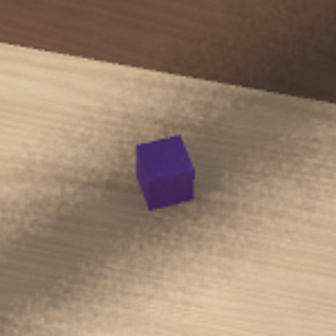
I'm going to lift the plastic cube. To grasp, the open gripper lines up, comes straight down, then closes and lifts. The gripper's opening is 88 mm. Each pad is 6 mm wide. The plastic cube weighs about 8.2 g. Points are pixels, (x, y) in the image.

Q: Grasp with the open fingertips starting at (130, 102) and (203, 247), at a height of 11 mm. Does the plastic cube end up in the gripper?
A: Yes
